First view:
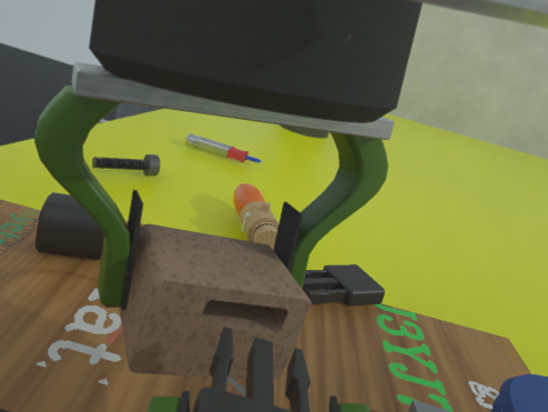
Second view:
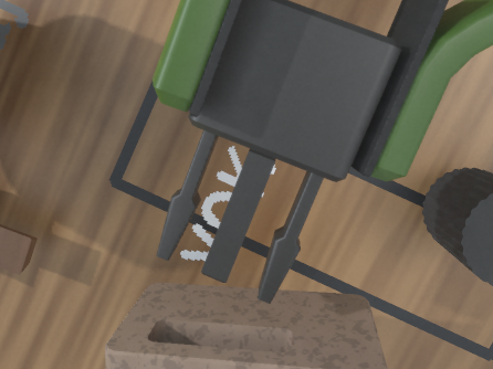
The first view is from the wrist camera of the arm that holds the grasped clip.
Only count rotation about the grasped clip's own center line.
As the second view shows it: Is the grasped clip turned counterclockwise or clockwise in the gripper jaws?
Clockwise

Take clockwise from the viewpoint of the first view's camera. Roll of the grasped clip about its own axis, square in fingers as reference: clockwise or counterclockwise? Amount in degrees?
Clockwise, 17 degrees

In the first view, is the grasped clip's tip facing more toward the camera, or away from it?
Away

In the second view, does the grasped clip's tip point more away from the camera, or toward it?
Away

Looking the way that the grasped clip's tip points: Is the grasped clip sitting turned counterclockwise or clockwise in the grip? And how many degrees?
Clockwise, 17 degrees
